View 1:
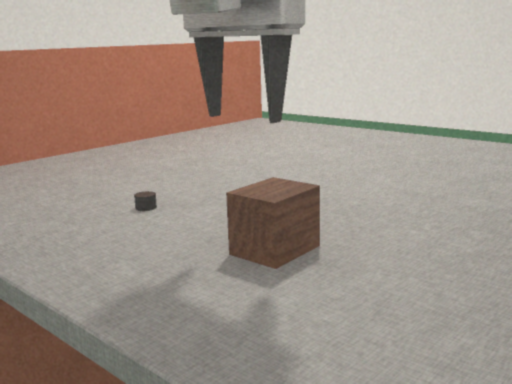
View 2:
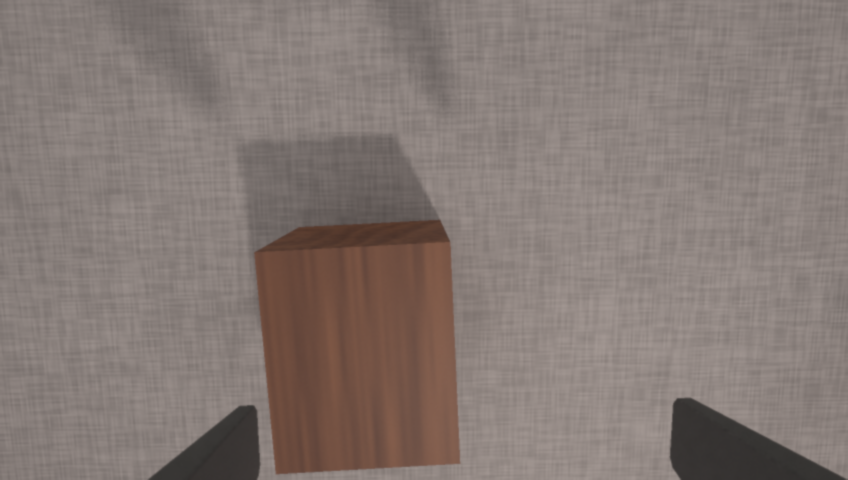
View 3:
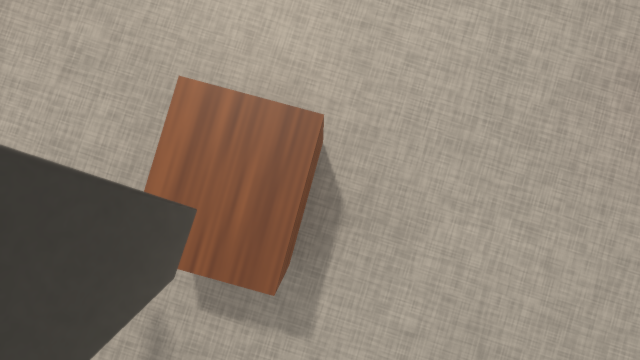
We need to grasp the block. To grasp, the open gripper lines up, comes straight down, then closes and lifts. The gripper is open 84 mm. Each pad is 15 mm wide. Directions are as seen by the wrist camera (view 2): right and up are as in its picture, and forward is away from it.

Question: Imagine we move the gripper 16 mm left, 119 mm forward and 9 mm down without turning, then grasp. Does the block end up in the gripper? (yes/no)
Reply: no
